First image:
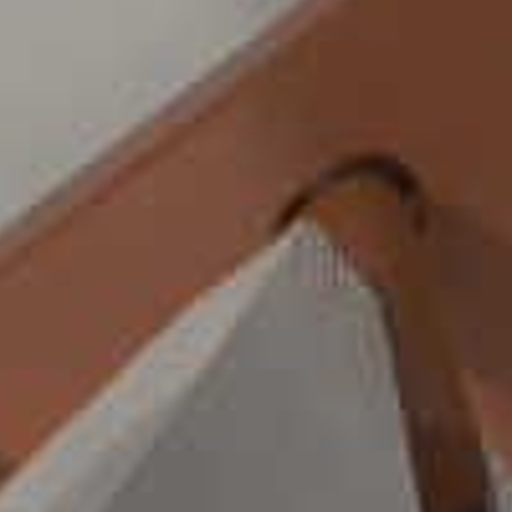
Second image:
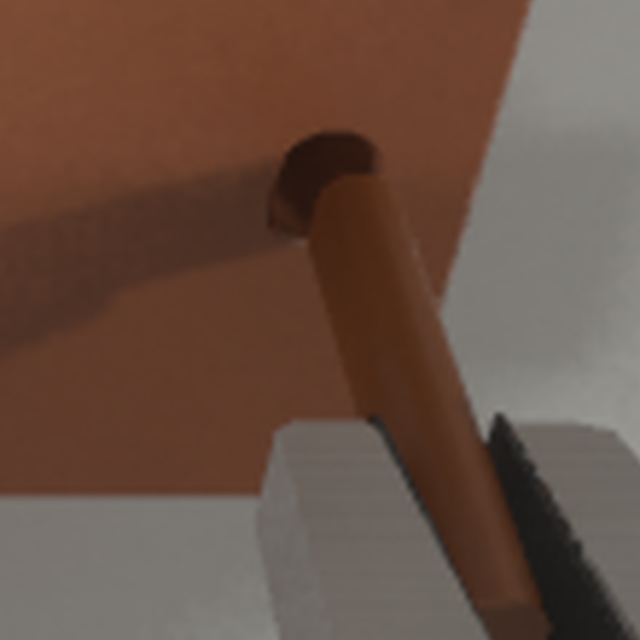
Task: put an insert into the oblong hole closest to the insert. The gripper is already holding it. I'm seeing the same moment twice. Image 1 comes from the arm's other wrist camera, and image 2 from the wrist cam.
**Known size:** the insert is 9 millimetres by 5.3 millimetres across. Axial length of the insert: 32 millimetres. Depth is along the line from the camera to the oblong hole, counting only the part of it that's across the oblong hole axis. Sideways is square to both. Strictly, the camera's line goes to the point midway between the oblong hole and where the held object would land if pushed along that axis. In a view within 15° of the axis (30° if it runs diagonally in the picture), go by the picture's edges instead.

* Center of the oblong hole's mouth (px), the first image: [350, 222]
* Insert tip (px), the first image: [339, 232]
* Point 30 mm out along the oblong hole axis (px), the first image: [344, 390]
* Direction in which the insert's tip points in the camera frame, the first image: [-0.10, -0.25, 0.96]
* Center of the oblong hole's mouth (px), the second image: [323, 190]
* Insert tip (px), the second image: [352, 222]
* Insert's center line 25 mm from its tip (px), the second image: [453, 538]
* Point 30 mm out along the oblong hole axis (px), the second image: [521, 565]
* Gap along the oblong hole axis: 0.003 m
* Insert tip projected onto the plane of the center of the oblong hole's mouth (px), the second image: [333, 186]
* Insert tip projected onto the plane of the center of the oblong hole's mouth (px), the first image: [340, 217]
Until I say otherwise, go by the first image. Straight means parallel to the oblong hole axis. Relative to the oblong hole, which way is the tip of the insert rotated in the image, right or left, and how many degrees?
Left, 6 degrees
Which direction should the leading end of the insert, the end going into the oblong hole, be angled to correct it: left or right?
right
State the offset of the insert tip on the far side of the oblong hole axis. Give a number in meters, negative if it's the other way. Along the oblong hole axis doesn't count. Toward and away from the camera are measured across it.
0.000
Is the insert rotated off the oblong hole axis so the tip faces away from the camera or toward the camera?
Toward
